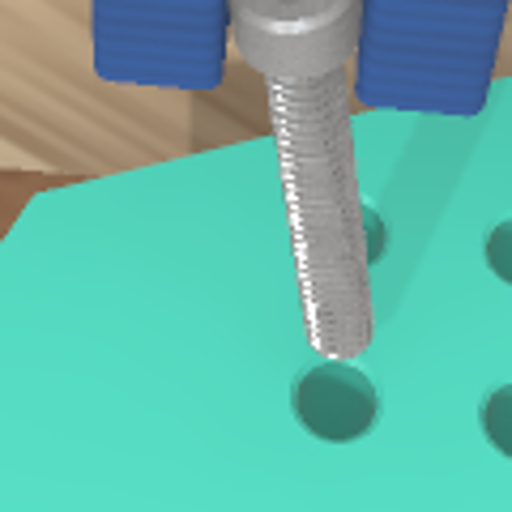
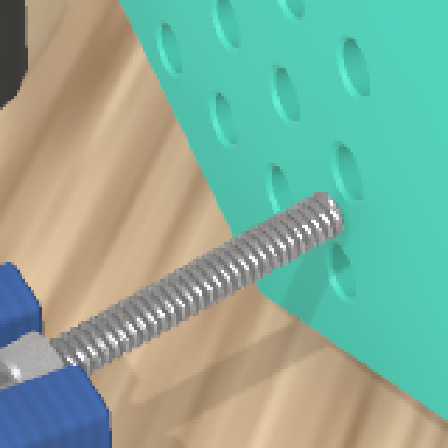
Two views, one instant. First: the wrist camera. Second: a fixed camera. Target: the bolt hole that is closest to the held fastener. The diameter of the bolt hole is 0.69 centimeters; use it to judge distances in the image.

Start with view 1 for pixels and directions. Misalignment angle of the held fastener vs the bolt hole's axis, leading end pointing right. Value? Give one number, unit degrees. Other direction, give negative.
9

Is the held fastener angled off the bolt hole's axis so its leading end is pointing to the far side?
No

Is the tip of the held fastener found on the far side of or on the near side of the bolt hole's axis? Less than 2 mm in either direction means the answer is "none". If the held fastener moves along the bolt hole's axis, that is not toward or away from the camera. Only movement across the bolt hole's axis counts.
Far side

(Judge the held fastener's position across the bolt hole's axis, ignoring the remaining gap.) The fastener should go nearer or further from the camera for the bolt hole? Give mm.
Nearer, 5 mm.
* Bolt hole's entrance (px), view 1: [337, 397]
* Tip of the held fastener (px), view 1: [340, 331]
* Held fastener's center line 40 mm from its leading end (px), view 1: [298, 26]
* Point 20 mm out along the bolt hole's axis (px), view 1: [355, 287]
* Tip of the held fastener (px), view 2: [330, 211]
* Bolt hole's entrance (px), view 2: [346, 173]
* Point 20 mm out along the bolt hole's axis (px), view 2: [195, 222]
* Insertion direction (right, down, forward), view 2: [0.87, -0.29, 0.40]
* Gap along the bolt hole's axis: 2 mm
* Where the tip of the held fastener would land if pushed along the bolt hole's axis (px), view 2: [345, 206]
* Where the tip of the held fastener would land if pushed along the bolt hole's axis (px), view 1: [338, 341]

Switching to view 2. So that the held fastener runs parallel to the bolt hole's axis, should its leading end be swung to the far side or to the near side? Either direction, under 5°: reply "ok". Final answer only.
ok

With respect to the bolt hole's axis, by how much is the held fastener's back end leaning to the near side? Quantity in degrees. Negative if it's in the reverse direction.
2
